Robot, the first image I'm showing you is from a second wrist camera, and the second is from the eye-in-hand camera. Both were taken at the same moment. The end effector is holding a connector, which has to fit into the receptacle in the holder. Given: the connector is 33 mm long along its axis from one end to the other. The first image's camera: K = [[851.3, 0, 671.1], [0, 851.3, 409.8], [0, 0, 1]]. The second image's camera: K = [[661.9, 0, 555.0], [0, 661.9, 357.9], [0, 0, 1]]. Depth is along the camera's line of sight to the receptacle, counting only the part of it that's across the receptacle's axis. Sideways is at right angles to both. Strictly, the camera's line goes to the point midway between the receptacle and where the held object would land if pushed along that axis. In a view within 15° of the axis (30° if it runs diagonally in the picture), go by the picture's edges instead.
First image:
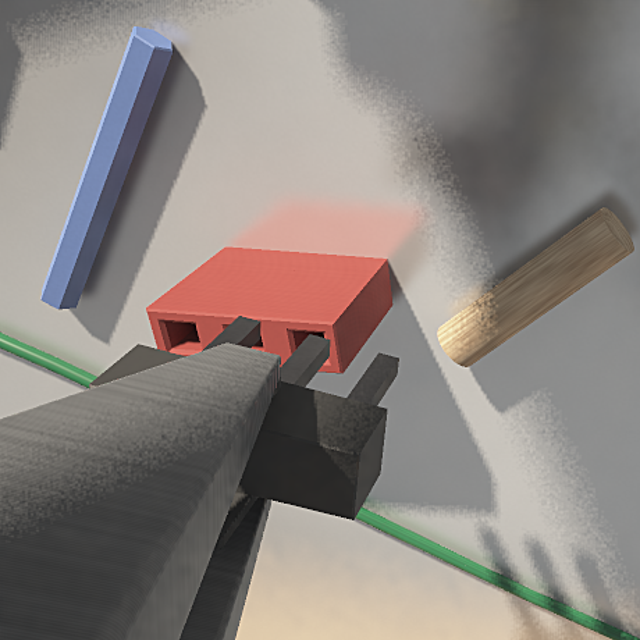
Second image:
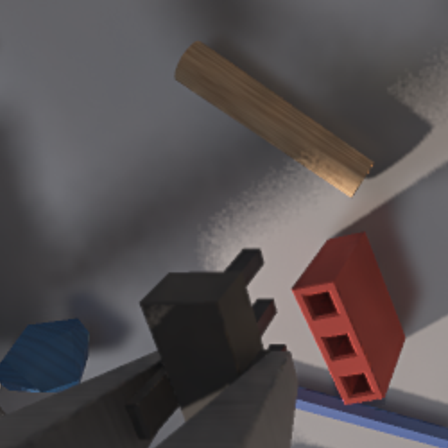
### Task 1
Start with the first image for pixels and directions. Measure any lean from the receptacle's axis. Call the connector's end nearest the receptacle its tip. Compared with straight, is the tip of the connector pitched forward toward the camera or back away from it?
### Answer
The tip is pitched forward toward the camera.

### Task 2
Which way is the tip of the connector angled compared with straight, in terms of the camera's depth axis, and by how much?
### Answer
Toward the camera, 2°

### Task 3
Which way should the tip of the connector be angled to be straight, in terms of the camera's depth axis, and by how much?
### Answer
Away from the camera, 2°

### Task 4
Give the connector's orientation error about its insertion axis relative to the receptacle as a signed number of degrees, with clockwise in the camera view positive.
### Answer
12°

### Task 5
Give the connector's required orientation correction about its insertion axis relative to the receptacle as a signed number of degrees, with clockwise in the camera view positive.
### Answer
-12°

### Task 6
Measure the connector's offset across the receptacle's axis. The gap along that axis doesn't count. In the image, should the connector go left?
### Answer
Yes

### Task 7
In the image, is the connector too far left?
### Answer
No

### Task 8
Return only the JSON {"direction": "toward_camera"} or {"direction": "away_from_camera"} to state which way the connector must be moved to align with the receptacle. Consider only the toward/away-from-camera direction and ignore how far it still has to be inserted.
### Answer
{"direction": "away_from_camera"}

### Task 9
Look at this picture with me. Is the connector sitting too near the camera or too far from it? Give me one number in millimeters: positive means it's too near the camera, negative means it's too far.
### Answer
+17.8 mm

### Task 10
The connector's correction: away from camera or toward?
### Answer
Away from the camera.
